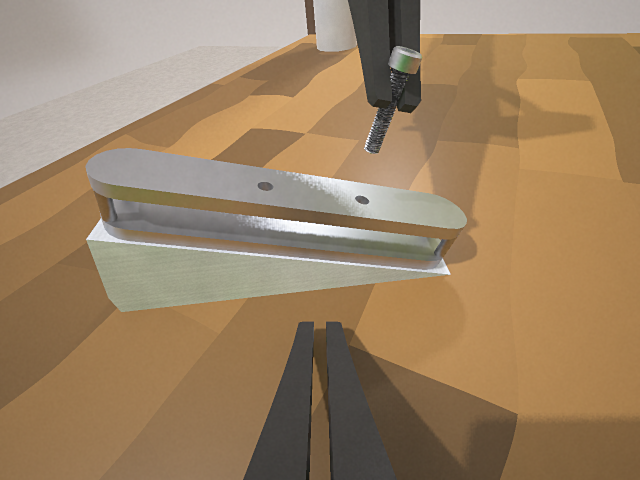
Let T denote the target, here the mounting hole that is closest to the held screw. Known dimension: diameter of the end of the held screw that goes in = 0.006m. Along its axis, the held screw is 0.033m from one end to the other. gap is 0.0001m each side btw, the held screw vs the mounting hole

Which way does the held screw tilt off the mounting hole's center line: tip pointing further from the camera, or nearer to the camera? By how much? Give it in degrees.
1° further
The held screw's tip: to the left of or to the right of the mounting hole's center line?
Left
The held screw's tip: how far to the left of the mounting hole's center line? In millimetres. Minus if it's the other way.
+3.4
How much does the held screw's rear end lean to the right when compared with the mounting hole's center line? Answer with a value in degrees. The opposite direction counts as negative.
+1
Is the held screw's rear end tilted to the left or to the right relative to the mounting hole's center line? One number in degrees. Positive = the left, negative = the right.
-1
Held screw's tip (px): (371, 150)
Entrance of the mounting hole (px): (362, 199)
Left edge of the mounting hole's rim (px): (355, 197)
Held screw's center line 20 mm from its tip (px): (391, 95)
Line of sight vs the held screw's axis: 67°
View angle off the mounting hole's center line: 59°
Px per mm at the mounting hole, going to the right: 2.4
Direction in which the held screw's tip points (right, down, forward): [-0.23, 0.71, 0.66]
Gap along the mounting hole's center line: 22.1 mm
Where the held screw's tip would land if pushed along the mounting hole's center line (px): (354, 198)
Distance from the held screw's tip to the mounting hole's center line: 3.6 mm
